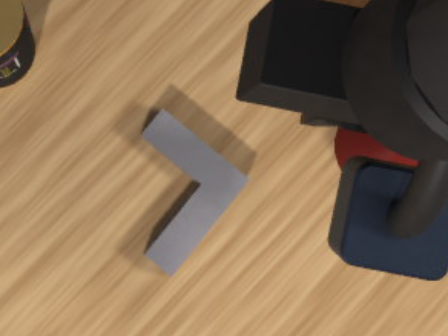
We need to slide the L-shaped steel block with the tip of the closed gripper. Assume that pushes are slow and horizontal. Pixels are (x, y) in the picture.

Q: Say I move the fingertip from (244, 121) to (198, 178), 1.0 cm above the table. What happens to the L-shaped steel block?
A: It slides along with almost no turn.
